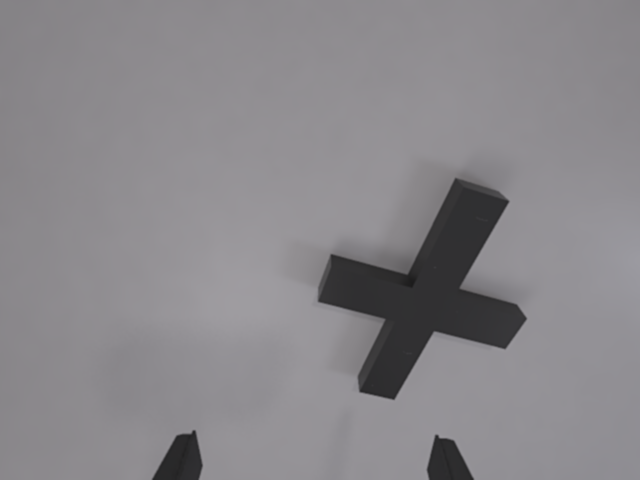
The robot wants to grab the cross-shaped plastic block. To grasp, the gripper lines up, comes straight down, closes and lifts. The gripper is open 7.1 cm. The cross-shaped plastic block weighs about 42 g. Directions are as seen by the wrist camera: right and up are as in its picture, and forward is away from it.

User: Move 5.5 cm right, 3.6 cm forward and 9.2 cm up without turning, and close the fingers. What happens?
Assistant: A finger catches its edge, and pushes it aside.

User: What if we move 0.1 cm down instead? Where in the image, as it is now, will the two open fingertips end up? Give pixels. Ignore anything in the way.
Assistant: (199, 451) and (430, 455)

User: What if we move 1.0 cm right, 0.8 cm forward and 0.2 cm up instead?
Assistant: (237, 429) and (452, 433)
